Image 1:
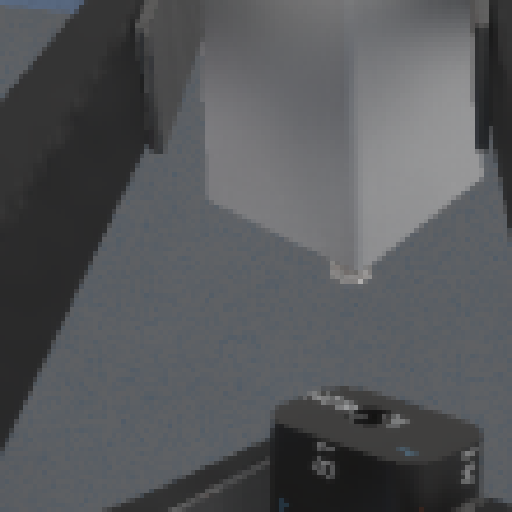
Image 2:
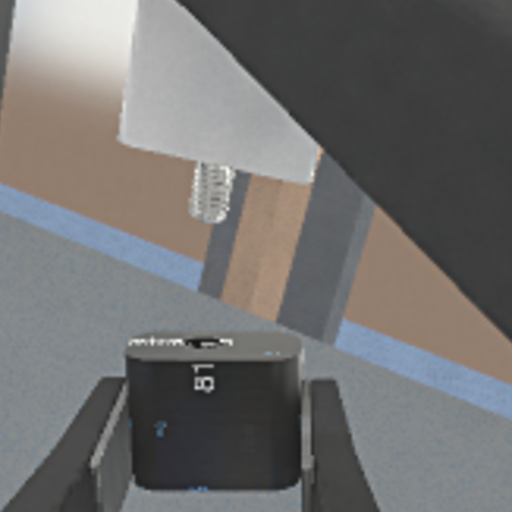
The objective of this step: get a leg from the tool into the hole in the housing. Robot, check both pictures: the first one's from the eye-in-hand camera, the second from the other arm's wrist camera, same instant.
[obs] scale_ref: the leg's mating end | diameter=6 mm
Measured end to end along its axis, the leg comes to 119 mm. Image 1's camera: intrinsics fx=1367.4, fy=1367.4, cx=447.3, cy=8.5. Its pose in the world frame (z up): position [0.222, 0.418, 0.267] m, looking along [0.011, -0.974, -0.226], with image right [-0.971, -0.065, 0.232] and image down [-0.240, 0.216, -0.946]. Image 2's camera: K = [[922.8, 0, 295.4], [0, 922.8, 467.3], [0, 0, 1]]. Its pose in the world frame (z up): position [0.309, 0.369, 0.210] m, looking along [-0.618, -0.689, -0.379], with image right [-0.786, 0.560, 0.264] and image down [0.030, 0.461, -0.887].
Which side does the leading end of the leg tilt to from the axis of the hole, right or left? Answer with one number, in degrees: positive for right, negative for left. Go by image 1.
+3.3

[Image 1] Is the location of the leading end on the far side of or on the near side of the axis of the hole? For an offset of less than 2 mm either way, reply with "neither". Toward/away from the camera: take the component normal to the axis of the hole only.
near side

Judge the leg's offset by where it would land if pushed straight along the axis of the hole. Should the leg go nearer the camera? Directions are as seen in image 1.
No

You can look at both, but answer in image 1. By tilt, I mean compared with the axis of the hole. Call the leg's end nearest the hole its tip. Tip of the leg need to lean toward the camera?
Yes

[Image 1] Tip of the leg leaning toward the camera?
No

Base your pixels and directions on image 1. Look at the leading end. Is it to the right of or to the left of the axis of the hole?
left

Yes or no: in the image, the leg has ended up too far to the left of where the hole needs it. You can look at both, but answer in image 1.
Yes
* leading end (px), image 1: (351,272)
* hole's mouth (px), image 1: (370,416)
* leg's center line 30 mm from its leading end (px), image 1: (342,85)
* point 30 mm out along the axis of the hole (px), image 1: (375,211)
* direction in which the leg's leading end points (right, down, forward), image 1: [0.01, 0.89, 0.46]
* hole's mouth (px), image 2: (202,342)
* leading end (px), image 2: (207,214)
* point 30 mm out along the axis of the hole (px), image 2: (196,162)
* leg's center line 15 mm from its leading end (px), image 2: (223,122)
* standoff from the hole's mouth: 23 mm
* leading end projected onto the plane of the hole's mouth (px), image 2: (211,354)
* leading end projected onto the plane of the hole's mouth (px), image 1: (347,434)

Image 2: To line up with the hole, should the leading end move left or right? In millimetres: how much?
left, 1 mm

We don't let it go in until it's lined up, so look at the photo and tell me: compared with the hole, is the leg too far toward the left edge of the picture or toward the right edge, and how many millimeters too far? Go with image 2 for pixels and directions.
Toward the right edge, 1 mm

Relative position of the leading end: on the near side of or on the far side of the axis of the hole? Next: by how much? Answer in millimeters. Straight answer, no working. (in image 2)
near side, 7 mm

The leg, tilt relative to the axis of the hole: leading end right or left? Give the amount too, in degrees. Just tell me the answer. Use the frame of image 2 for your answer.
left, 10.4°
